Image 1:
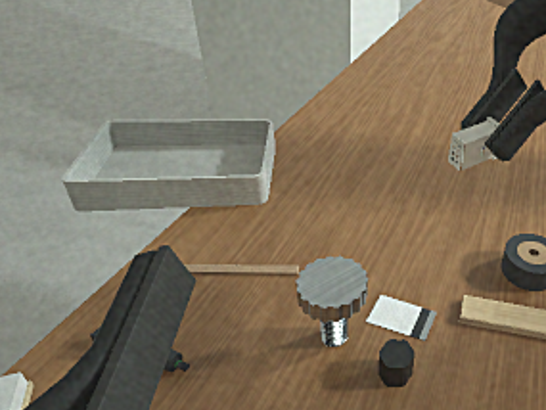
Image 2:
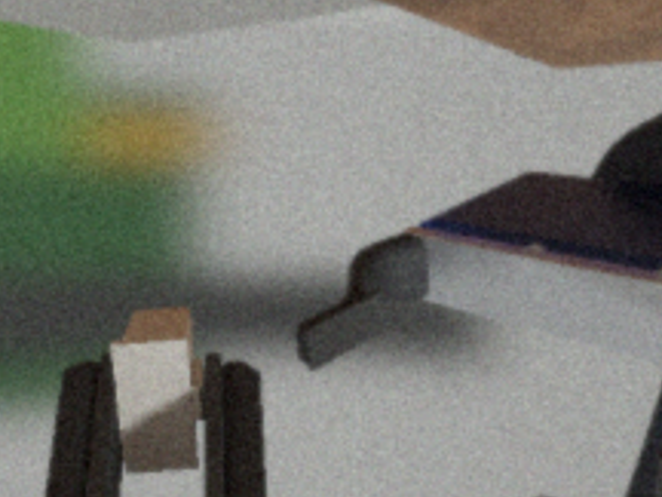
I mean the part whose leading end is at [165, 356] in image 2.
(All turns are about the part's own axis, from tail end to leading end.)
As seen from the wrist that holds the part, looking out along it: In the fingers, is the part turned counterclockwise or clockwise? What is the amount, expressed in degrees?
counterclockwise, 5°
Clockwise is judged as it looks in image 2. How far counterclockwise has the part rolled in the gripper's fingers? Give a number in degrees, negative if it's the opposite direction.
5
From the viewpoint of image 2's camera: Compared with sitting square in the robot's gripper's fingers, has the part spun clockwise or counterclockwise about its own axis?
counterclockwise
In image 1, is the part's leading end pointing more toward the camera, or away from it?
toward
